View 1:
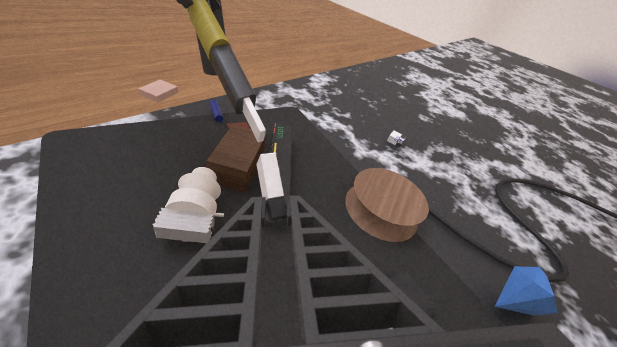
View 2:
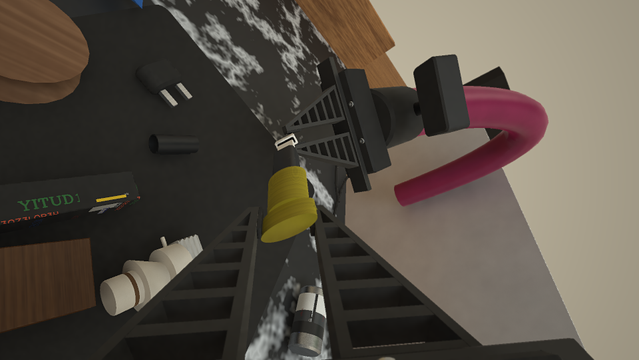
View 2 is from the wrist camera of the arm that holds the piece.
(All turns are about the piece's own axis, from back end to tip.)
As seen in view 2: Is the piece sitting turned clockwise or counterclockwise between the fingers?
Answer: Counterclockwise
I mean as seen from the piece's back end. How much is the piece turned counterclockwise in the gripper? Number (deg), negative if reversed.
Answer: 27
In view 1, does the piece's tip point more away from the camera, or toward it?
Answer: Toward
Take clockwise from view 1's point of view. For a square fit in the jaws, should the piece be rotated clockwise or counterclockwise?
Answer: Counterclockwise
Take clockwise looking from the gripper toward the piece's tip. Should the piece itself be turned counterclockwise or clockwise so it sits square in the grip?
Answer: Clockwise
